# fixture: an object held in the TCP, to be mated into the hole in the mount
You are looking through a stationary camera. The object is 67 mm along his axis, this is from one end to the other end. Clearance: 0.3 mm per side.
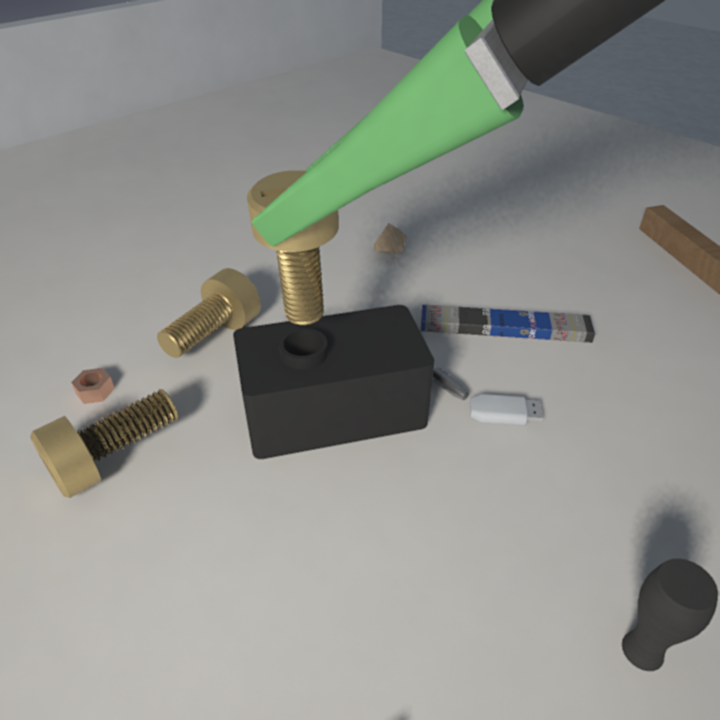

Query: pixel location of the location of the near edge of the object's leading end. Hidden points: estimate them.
[305, 324]

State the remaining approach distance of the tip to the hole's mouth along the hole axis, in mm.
22 mm

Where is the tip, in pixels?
[304, 312]

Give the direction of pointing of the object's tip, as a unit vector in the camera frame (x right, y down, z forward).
[0.01, 0.71, 0.70]

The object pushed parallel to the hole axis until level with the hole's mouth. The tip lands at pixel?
[307, 346]

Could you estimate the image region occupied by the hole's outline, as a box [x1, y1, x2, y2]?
[283, 330, 323, 355]

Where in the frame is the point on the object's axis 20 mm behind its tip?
[301, 279]

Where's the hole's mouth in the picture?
[303, 343]

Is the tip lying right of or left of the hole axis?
right

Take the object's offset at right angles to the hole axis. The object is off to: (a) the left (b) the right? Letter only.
b

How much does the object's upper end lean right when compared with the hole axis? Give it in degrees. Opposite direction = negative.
-1

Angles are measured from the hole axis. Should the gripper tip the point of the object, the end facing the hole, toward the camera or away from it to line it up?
Toward the camera

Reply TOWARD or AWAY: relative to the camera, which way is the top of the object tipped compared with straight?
TOWARD

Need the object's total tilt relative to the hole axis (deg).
3
